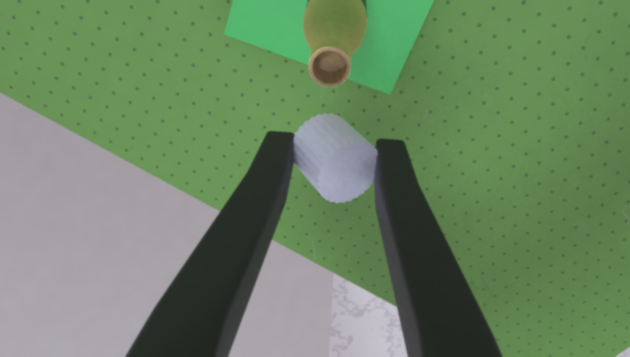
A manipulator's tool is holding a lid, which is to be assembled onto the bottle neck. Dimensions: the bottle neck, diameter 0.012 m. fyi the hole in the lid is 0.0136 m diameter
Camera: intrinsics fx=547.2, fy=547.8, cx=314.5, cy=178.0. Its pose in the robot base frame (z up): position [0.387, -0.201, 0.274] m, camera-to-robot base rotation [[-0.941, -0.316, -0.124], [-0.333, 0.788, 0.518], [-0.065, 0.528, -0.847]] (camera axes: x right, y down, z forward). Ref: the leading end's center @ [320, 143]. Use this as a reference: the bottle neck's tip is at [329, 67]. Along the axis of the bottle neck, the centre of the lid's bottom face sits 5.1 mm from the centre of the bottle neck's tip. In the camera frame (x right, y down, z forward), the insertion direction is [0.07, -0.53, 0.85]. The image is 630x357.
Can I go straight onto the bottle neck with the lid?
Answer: Not yet. Swing the lid's tail end 31 deg to the left, pivoting on its leading end. Shift the lid 2.16 cm nearer to the camera. Then push it straight on.
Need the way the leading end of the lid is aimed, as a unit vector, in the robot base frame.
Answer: [0.49, 0.12, -0.86]
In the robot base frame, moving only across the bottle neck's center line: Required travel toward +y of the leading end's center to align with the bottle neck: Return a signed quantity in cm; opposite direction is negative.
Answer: -2.10
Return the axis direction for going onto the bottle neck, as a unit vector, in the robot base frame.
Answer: [0.00, 0.00, -1.00]
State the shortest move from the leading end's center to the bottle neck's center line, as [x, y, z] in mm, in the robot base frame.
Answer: [5.1, -21.0, 0.0]
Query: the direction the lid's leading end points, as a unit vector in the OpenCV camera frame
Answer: [-0.45, -0.51, 0.73]
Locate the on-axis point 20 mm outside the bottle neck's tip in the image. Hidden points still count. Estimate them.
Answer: [326, 95]
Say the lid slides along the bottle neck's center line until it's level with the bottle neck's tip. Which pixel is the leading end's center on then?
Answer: [321, 135]
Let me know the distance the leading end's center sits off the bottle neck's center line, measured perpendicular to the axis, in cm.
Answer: 2.16 cm
